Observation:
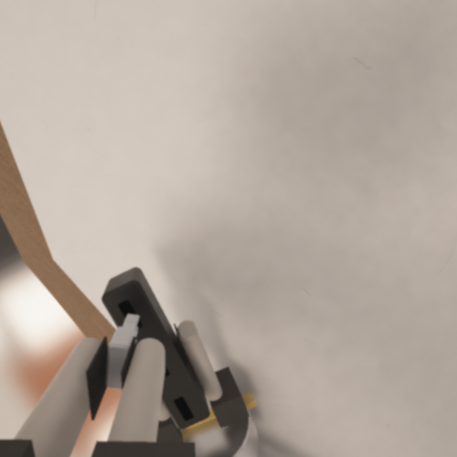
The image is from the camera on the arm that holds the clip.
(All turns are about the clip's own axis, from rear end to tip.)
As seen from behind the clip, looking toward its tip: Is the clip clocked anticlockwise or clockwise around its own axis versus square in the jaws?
Clockwise
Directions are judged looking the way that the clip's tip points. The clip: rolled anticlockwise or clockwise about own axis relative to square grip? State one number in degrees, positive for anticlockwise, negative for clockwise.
-8
